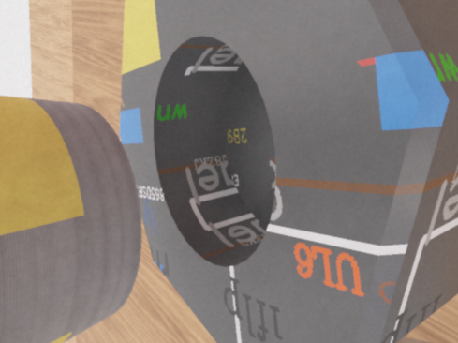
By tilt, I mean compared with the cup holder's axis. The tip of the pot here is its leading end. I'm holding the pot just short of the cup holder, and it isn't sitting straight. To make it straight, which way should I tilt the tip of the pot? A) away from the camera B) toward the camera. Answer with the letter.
B
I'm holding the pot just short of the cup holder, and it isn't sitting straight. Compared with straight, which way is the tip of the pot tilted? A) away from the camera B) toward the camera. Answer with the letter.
A
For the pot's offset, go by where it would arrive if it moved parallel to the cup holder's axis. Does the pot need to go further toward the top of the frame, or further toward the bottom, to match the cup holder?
Further toward the top
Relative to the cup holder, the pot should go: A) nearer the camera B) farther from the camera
A
